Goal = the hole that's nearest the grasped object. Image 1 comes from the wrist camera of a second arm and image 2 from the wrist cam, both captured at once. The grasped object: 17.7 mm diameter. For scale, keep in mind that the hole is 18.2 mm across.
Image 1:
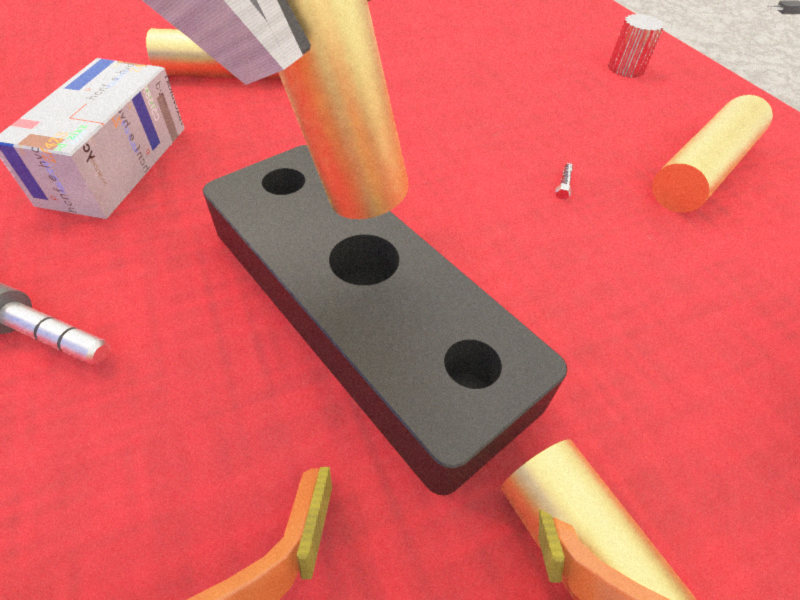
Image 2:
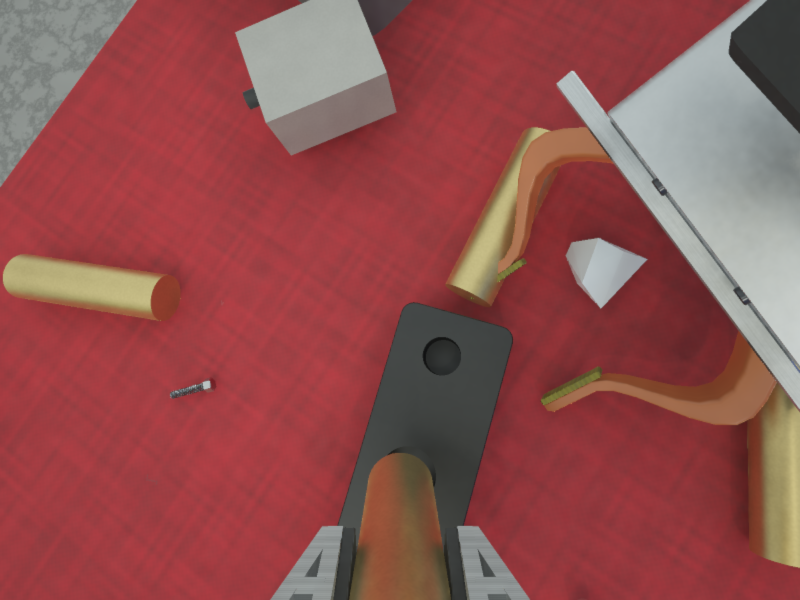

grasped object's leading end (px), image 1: (369, 191)
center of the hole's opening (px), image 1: (364, 258)
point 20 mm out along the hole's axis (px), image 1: (362, 197)
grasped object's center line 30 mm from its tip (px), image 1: (326, 53)
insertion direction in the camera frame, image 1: [-0.04, 0.63, 0.78]
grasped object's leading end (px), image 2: (400, 484)
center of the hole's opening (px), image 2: (407, 475)
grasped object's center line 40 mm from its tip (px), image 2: (400, 575)
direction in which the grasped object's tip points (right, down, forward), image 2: [0.00, -0.04, 1.00]
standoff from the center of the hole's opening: 23 mm
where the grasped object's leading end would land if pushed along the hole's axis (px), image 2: (409, 468)
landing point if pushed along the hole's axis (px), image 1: (370, 263)
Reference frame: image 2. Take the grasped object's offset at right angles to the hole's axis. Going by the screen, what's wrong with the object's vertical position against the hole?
It's high
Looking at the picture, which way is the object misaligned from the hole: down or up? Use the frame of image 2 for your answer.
Up
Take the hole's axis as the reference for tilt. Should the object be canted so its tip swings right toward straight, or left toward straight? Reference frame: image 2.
Right
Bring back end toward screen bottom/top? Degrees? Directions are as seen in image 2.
Toward screen top, 11°
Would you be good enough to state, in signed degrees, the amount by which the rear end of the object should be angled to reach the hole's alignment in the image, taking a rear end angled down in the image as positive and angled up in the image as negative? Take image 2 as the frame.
-11°
